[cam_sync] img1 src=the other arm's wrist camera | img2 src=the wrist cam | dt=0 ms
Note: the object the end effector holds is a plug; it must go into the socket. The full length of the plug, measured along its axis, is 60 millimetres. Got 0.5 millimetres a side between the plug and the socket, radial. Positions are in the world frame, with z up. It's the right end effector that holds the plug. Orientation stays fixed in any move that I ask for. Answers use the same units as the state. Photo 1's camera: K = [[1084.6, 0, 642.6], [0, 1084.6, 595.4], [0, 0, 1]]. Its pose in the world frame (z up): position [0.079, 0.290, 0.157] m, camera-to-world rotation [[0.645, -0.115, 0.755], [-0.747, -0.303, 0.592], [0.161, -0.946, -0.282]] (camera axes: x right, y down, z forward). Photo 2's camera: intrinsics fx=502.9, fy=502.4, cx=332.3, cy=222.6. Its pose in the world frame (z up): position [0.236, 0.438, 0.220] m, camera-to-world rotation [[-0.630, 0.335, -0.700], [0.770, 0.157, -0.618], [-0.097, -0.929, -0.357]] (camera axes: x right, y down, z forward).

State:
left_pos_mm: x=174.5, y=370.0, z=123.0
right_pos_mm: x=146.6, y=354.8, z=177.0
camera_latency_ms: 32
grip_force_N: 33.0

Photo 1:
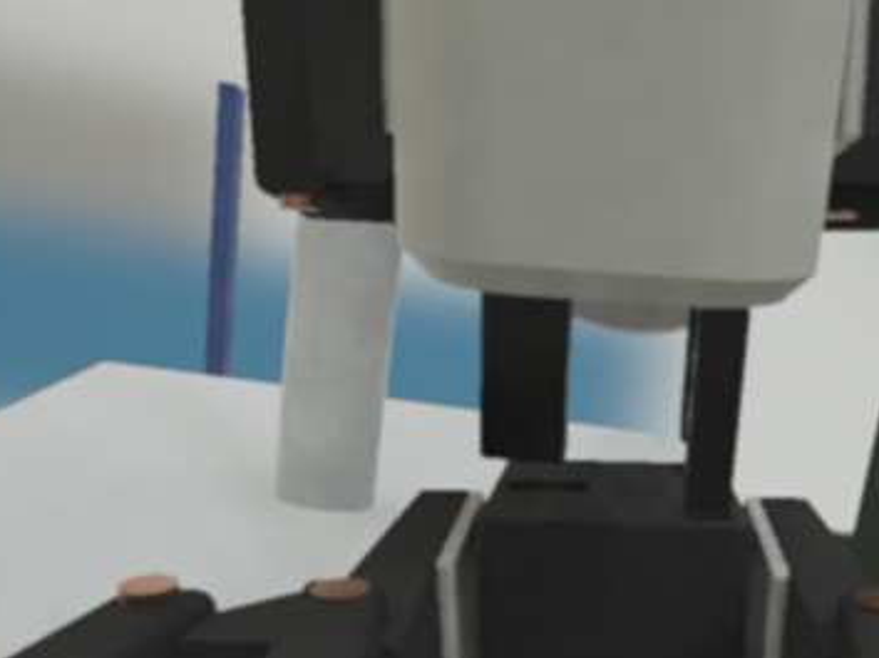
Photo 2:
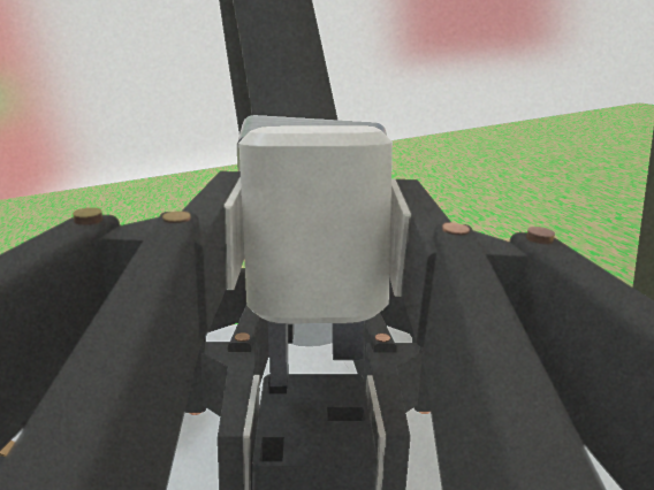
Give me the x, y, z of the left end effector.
x=174.5, y=370.0, z=123.0
